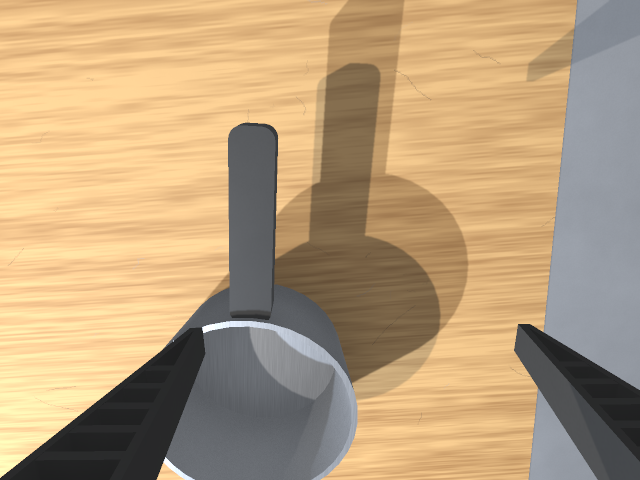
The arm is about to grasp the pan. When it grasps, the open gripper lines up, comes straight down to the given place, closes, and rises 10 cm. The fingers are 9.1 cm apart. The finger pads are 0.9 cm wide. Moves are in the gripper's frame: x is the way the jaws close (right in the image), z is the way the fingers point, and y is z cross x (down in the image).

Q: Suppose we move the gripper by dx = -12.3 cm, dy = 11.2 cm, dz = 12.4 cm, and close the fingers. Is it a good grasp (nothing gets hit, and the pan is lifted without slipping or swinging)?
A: Yes.
